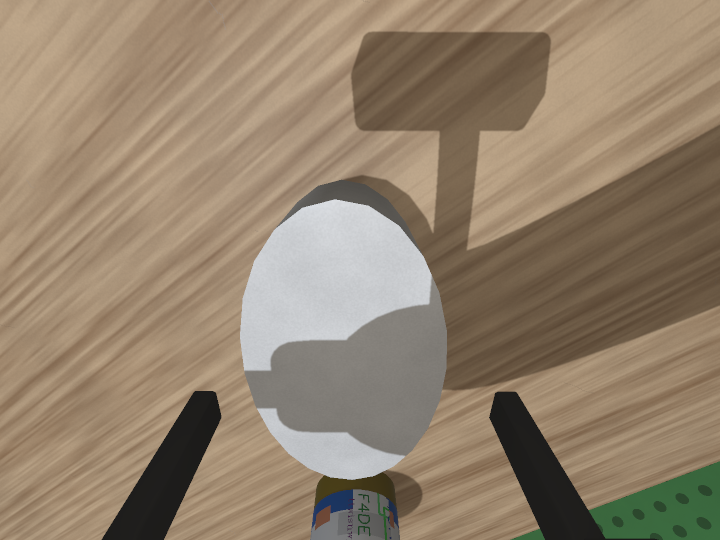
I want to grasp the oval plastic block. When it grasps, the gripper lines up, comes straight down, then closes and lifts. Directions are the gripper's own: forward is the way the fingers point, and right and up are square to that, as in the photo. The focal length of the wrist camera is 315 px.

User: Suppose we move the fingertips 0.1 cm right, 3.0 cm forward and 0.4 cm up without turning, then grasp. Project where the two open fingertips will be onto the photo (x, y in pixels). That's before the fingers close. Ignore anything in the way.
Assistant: (245, 346) and (469, 346)

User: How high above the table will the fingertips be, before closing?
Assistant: 1.8 cm

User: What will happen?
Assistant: It's held firmly, and lifts cleanly.

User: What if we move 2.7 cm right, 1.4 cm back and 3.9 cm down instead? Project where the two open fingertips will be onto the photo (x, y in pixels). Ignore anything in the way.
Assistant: (293, 508) and (558, 507)

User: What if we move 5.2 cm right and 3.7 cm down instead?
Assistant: (359, 469) and (599, 469)

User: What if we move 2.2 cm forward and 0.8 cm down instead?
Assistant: (242, 378) and (469, 378)

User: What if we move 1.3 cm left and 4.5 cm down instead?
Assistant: (207, 481) and (444, 481)

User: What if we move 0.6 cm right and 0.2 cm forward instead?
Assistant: (236, 400) and (504, 400)

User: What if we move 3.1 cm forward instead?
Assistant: (245, 352) and (466, 352)
